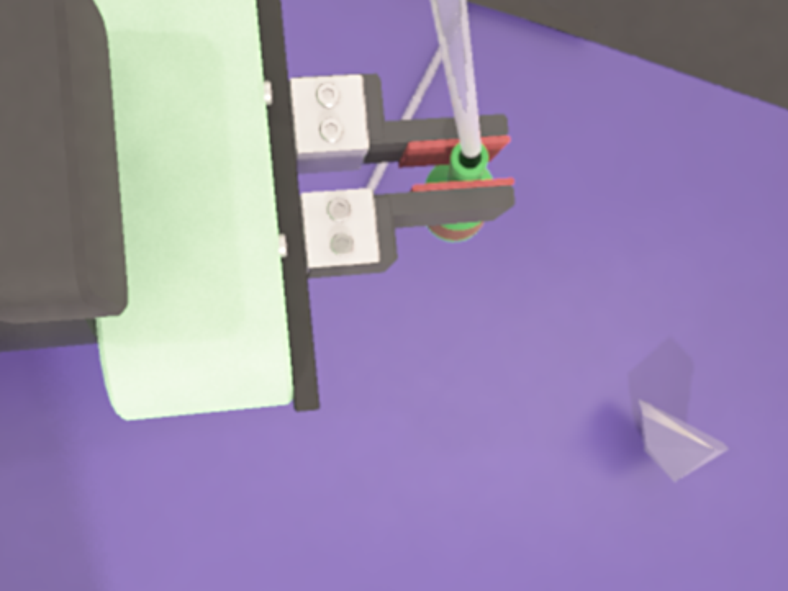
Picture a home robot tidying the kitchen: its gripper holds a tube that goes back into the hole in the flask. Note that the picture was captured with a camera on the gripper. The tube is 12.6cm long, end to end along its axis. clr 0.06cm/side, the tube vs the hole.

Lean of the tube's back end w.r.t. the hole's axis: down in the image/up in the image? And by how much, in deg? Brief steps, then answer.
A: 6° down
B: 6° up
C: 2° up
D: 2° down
Tip at (471, 146)
50 mm back along its center line: (461, 82)
If it were straight, that would be at (492, 73)
The difference has a component of 8.3 px down in the image
At about 5.94 px/mm, that's 8.3 / 5.94 = 1.4 mm
Its back end leans asin(1.4 / 50) = 2° that way, so its tip points up in the image
Final answer: D
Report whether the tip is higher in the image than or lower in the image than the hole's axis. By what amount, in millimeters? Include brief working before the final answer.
Tip at (471, 146), hole at (469, 157)
Gap along the axis ≈ 2.8 mm
Pushed straight in, it lands at (470, 149)
Its miss has a component of 7.5 px up in the image
Scale that way ≈ 4.36 px/mm
Offset = 7.5 / 4.36 = 1.7 mm
Final answer: Higher, 1.7 mm
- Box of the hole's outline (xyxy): [457, 145, 482, 169]
